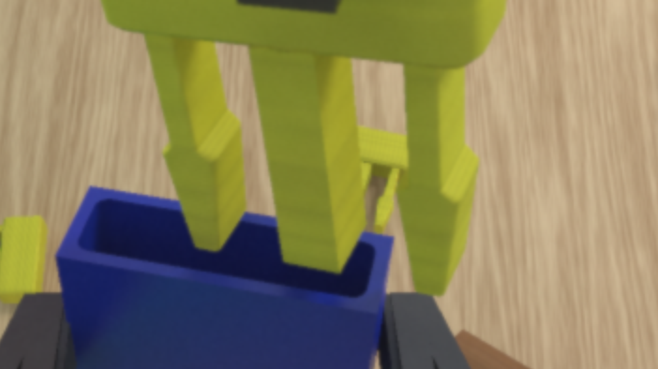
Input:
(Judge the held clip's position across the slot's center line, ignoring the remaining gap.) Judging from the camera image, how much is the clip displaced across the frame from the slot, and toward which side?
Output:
10 mm toward the right

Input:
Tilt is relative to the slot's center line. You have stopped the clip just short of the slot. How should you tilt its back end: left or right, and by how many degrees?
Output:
Right, 9°

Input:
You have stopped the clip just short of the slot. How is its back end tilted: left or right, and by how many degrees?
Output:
Left, 9°

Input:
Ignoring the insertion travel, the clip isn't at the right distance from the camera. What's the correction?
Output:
Move it farther from the camera.

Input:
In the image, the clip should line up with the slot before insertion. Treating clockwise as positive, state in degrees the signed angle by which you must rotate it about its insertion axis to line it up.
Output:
-11°

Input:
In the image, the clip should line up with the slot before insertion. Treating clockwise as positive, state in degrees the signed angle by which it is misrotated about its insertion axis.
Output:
+11°

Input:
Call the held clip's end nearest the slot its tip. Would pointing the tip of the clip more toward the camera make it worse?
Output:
Yes
